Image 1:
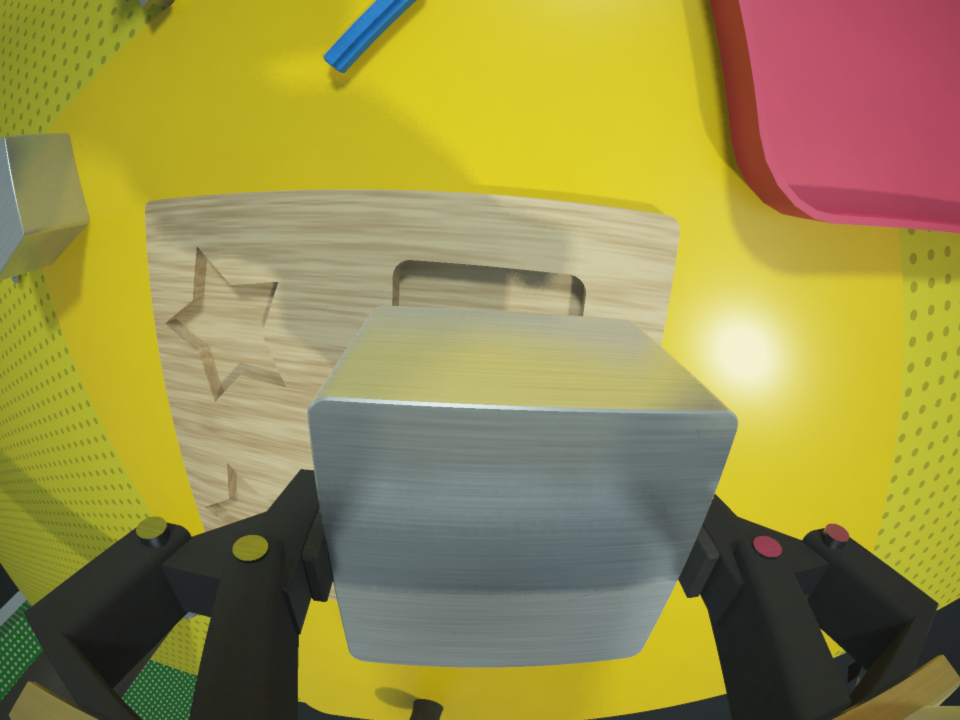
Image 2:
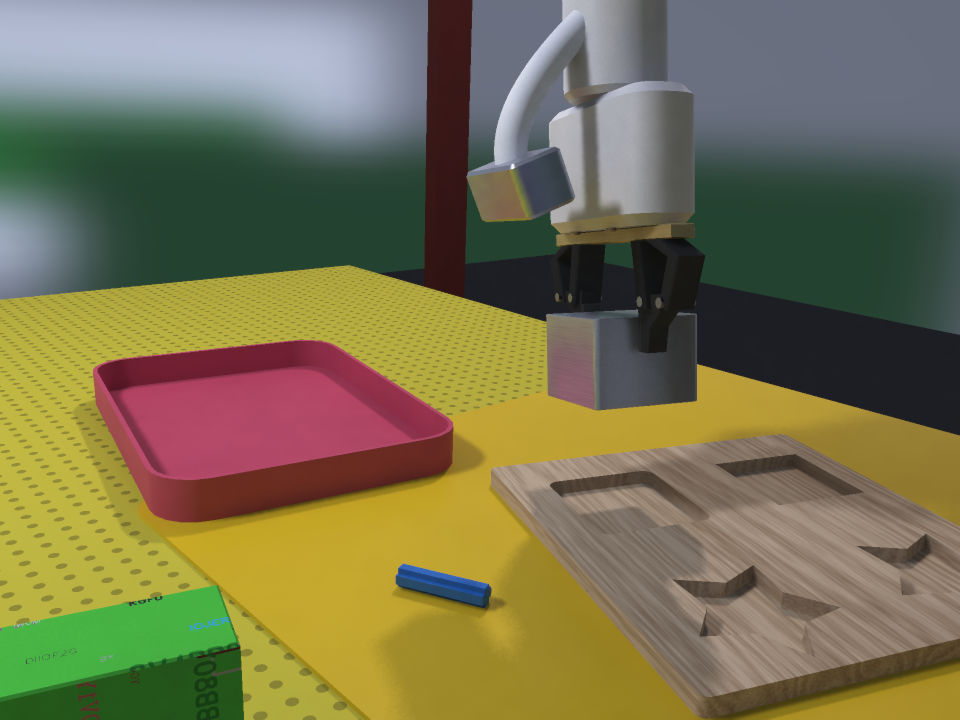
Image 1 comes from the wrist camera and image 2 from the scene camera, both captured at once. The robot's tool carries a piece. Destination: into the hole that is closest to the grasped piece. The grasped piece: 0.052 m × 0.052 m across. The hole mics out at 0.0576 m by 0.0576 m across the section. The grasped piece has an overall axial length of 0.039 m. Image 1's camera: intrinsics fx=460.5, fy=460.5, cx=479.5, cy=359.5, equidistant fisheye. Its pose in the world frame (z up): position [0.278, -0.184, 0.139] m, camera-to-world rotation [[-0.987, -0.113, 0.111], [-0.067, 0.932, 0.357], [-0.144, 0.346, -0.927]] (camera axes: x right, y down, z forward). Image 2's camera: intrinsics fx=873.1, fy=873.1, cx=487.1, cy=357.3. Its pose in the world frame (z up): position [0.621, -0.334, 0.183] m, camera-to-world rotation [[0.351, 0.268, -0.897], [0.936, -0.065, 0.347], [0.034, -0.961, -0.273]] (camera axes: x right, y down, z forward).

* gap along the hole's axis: 48 mm
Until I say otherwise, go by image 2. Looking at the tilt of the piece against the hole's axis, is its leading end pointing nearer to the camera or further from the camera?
nearer
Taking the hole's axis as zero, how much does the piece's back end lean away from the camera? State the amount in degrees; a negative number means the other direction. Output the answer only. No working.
9
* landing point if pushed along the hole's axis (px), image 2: (612, 492)
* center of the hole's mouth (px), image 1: (481, 359)
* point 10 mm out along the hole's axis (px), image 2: (628, 480)
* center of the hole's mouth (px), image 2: (627, 500)
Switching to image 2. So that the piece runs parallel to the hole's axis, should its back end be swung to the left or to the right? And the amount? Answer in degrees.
5° right
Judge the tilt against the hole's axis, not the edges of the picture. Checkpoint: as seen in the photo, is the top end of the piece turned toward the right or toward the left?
left
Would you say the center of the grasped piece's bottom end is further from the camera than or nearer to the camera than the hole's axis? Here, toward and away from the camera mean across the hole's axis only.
further
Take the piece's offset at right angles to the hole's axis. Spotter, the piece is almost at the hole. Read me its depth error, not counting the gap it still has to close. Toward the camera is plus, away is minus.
-7 mm
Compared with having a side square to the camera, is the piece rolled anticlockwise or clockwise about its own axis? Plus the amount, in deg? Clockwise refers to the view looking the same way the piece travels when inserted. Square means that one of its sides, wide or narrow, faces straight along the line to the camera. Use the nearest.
29° anticlockwise
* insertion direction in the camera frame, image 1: [0.14, -0.35, 0.93]
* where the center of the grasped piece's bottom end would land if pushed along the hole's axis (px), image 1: (514, 355)
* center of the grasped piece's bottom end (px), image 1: (497, 432)
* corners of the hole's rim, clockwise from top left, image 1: (393, 258), (588, 276), (562, 450), (392, 428)
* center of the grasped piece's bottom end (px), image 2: (619, 398)
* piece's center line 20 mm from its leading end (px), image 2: (619, 355)
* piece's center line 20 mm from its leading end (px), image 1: (506, 491)
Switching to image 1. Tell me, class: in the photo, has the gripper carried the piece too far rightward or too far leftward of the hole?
It has carried it too far rightward.
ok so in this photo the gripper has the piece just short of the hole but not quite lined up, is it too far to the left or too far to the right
too far to the right
